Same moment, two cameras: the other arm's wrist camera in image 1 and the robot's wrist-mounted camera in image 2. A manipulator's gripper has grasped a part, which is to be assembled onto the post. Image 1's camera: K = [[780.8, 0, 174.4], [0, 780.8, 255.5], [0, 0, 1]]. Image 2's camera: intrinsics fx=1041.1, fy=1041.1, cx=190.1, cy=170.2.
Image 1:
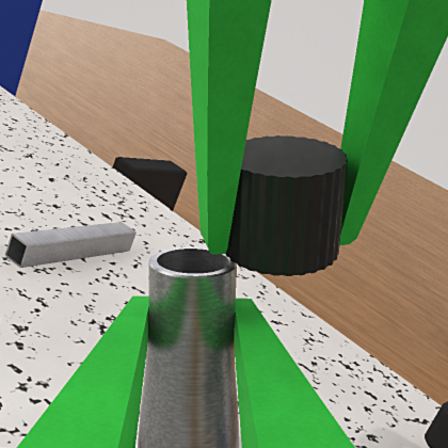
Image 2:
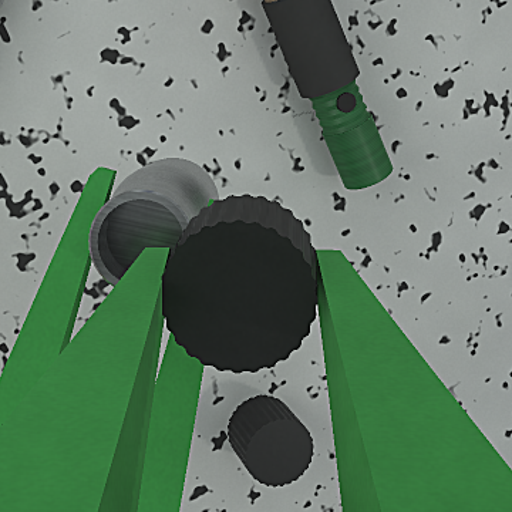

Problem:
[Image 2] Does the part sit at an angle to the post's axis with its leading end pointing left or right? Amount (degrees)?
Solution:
right, 3.2°

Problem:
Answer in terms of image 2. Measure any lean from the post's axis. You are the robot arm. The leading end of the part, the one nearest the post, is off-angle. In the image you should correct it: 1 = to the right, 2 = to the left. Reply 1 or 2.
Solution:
2

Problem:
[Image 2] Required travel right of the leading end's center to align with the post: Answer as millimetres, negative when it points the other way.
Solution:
-16.8

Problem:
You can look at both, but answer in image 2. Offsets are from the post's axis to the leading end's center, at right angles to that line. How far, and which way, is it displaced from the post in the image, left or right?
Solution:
16.8 mm right

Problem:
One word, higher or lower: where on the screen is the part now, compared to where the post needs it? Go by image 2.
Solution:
lower

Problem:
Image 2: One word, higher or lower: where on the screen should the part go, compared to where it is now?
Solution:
higher

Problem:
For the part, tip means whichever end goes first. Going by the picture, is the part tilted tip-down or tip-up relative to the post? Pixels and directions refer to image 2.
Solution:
tip-up

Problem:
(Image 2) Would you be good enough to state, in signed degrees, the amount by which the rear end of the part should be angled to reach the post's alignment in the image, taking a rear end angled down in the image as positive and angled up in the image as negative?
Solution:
-6.7°
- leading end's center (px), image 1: (280, 248)
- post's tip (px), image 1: (192, 260)
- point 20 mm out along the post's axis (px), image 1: (195, 159)
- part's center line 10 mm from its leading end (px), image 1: (283, 201)
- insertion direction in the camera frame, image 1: [-0.02, 0.94, 0.34]
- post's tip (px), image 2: (140, 242)
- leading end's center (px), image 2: (245, 263)
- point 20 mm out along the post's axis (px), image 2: (126, 259)
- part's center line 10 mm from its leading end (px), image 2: (241, 280)
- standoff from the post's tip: 2.2 mm
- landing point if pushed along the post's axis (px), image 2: (245, 261)
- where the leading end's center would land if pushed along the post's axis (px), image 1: (279, 259)

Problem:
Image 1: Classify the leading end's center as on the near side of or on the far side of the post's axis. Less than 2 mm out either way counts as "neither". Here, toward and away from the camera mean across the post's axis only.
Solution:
far side

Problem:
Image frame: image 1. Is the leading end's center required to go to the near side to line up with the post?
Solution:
yes
